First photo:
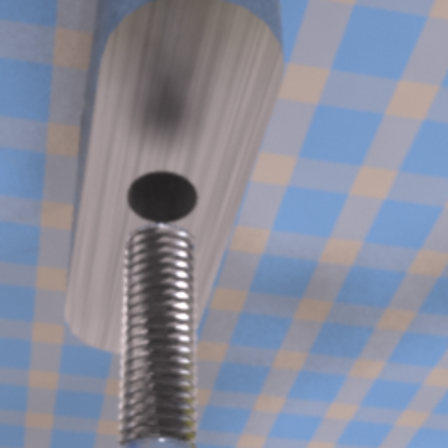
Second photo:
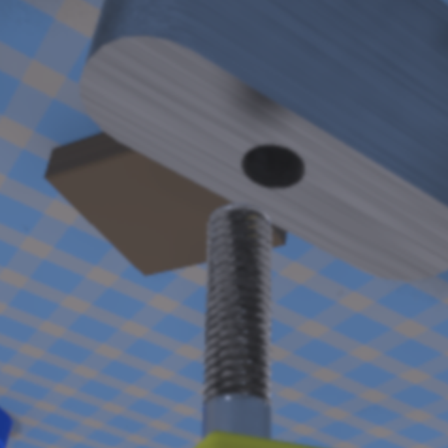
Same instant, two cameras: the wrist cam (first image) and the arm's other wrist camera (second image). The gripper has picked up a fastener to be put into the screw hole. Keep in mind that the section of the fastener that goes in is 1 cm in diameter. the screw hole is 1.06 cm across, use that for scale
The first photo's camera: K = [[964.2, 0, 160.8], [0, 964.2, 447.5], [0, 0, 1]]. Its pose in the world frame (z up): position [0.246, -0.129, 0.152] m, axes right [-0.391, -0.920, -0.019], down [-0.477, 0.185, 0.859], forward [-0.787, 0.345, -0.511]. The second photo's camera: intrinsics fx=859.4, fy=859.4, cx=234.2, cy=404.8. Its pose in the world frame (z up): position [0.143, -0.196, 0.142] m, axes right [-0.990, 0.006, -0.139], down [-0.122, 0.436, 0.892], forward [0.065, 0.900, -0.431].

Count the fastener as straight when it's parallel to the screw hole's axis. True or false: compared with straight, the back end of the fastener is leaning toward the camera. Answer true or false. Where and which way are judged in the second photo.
false
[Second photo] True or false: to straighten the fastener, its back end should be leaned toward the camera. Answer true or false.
true
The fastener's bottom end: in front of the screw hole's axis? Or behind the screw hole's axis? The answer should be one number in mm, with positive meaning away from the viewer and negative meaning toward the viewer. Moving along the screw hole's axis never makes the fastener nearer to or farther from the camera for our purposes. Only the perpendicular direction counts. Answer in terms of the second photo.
-1.3
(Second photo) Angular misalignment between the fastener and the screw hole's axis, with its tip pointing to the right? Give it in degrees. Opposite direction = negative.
-7
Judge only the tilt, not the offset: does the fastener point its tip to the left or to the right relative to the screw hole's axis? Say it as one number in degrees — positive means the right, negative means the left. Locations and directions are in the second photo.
-7
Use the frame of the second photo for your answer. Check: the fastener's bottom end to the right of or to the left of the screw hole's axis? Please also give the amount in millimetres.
left, 3.9 mm
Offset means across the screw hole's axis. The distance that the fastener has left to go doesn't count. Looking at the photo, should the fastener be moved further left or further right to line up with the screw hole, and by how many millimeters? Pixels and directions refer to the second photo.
Further right, 3.9 mm
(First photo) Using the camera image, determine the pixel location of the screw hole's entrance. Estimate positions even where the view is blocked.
(162, 197)
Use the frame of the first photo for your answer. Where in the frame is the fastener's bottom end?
(160, 243)
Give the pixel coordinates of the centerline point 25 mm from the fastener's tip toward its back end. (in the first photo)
(158, 406)
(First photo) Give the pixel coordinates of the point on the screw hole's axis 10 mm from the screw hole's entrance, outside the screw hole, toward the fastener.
(160, 248)
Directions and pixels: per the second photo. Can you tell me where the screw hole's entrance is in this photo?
(273, 167)
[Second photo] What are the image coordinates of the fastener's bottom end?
(239, 221)
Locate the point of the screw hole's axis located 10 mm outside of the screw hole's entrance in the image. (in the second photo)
(265, 216)
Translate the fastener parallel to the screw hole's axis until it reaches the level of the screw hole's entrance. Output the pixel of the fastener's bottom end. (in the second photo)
(250, 158)
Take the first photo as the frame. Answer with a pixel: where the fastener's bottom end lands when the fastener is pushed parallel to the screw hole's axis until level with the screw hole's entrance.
(162, 177)
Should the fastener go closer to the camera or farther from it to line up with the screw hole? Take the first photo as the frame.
Farther
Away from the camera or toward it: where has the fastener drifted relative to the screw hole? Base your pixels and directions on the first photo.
Toward it
